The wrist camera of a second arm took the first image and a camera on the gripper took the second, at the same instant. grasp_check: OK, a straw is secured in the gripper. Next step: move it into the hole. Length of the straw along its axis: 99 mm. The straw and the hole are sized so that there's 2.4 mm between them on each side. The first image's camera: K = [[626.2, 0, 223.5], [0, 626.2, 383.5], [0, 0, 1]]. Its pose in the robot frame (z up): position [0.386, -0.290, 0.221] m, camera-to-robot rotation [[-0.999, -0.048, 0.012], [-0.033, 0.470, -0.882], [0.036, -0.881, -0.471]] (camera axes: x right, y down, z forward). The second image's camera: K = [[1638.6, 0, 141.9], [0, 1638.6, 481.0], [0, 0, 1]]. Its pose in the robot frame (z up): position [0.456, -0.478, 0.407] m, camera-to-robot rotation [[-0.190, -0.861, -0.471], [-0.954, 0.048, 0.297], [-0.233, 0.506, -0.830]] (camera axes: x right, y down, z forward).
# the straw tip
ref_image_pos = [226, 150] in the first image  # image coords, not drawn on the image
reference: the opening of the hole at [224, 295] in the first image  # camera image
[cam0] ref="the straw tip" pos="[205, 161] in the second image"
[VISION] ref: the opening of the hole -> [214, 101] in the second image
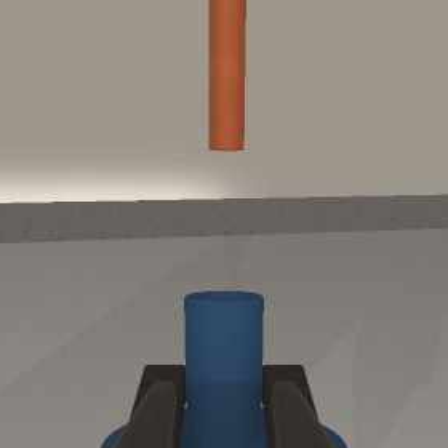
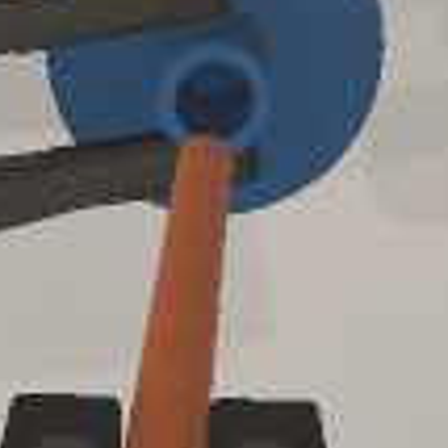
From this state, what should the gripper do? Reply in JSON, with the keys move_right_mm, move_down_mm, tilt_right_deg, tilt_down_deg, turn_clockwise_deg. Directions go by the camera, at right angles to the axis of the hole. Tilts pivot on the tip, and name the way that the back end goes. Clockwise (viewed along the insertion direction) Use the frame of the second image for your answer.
{"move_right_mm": 1.2, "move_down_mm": -0.8, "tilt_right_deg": 2, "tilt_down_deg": -1, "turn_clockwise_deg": 0}
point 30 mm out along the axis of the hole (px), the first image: [224, 147]
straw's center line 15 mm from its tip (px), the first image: [226, 67]
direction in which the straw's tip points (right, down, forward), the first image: [0.00, 0.95, 0.31]
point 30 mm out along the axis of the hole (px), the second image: [214, 156]
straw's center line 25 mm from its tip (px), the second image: [197, 221]
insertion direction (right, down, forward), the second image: [0.04, -0.45, 0.89]
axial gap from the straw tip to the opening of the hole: 29.5 mm
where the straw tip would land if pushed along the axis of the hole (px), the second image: [206, 107]
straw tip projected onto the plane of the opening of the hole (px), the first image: [226, 296]
